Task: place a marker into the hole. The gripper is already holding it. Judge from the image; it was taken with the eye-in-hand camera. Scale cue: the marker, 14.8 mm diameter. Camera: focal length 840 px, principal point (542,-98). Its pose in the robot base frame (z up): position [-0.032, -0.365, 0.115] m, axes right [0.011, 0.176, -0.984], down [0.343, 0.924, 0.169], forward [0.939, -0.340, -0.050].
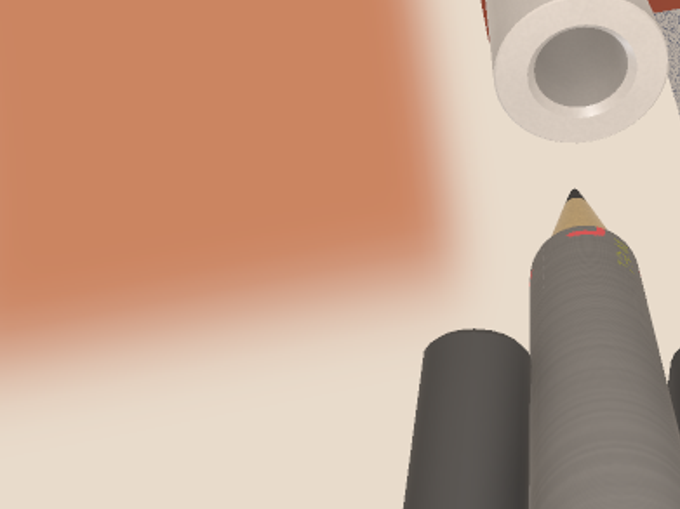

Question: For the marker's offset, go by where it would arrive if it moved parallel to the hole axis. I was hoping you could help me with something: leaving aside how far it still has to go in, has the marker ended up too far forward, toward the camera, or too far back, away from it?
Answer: back
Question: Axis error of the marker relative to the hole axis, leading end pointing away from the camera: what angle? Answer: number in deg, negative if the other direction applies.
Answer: 19
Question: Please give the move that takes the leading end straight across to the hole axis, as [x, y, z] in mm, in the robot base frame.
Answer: [-4.8, -5.0, -5.8]
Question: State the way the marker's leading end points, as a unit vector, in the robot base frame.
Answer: [0.91, -0.42, -0.05]
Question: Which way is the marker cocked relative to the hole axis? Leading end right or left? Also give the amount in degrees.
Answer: Right, 2°
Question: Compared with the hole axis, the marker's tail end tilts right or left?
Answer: Left
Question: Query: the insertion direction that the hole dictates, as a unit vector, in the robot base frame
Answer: [0.72, -0.69, 0.00]
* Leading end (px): (574,193)
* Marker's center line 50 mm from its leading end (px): (598,393)
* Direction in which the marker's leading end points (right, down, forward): [-0.01, -0.09, 1.00]
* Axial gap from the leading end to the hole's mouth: 23.0 mm
